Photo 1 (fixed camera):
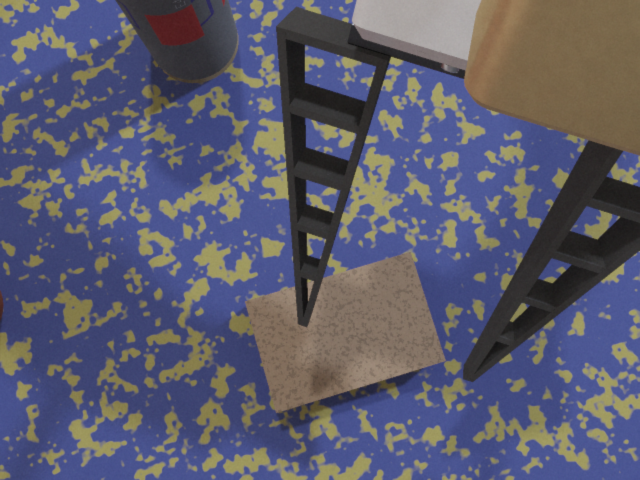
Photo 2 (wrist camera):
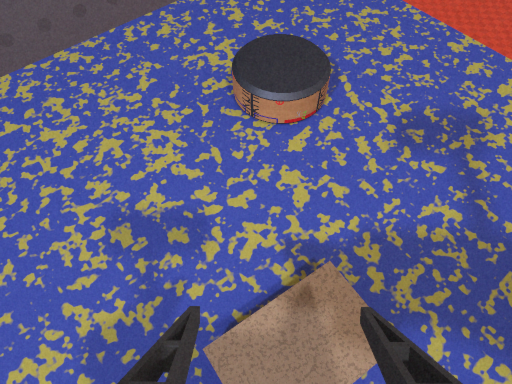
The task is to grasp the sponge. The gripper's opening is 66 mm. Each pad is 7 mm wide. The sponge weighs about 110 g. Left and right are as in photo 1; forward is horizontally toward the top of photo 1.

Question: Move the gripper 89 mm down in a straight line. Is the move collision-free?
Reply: No.
